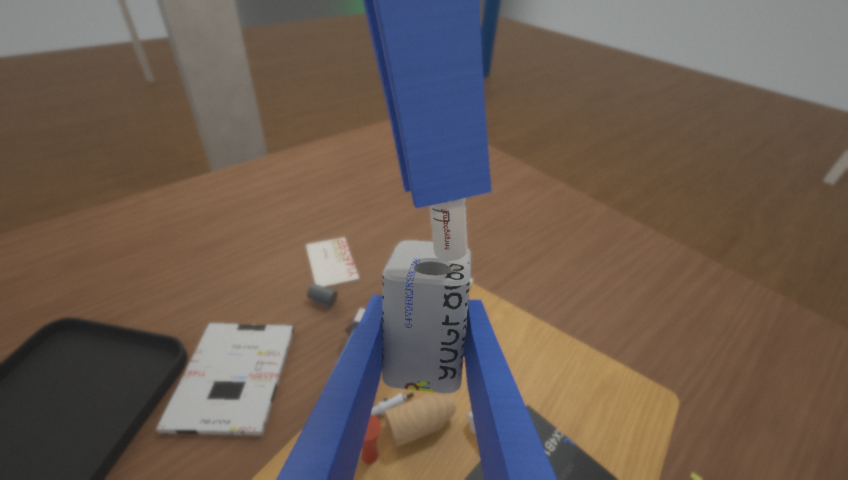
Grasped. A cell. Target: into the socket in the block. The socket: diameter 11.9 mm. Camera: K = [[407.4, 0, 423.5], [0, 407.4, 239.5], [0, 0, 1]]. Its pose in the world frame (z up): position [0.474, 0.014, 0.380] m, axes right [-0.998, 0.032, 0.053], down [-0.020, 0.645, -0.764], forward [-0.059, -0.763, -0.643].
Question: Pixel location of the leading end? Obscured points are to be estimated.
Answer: (450, 251)

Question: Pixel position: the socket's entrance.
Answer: (432, 266)

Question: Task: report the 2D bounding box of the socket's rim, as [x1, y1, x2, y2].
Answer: [413, 258, 451, 273]

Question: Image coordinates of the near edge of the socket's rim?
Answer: (431, 273)

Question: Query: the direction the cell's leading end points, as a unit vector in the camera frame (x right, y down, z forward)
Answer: [0.10, 0.82, 0.57]

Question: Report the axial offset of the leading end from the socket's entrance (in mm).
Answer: 5 mm

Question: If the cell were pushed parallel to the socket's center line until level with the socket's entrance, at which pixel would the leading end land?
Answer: (449, 265)

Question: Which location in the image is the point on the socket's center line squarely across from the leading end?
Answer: (433, 251)

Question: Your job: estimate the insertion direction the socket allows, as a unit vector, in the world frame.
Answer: [0.00, 0.35, -0.94]

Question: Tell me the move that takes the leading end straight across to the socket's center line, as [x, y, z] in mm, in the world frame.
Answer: [5.5, 0.3, 0.1]

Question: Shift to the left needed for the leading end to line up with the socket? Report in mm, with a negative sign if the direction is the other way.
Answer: 5

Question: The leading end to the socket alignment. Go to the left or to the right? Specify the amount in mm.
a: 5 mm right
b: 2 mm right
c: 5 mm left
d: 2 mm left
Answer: c

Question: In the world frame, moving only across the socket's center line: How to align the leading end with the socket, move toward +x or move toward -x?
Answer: +x

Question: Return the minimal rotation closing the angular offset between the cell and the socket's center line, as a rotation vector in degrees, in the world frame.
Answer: [15, -8, -3]

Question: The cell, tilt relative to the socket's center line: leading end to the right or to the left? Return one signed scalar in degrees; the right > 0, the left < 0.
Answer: 7

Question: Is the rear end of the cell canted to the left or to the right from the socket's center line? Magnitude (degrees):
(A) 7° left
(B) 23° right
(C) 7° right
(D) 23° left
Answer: A

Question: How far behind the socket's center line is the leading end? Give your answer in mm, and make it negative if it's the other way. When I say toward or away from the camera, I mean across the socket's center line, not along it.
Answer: 1

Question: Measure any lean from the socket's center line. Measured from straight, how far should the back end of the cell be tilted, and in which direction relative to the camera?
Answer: 16°, away from the camera

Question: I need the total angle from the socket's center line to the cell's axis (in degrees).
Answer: 17°

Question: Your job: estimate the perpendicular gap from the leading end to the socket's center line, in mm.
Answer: 5 mm
